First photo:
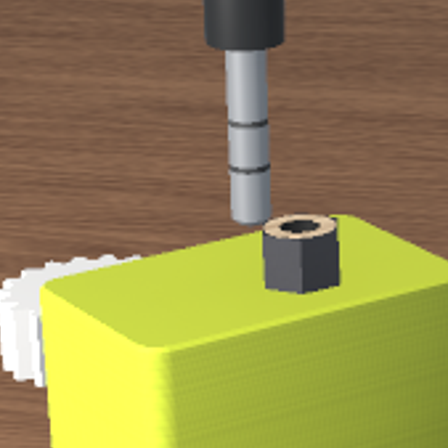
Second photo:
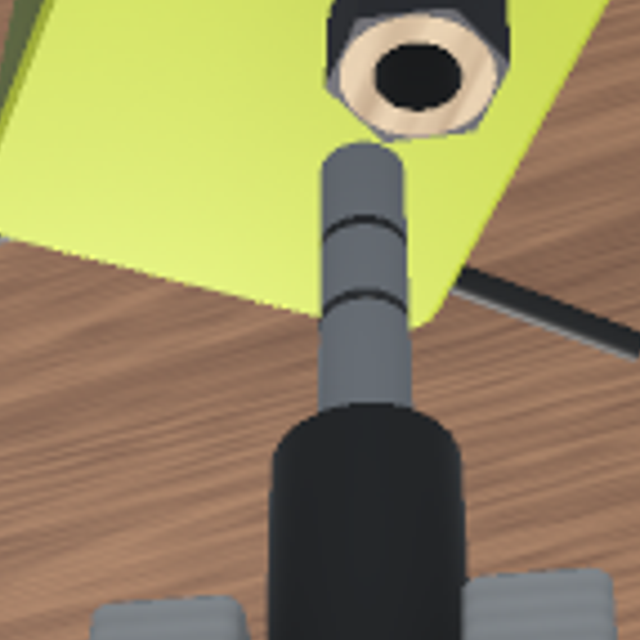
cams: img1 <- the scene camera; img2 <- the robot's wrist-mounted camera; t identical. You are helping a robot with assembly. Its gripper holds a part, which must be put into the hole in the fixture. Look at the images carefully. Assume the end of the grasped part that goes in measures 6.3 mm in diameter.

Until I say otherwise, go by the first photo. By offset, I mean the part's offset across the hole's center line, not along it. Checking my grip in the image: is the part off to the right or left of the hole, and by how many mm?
Left, 7.7 mm
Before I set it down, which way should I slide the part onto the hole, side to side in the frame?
Right
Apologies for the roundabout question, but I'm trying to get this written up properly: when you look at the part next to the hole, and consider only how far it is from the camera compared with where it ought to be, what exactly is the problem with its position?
It's too close to the camera
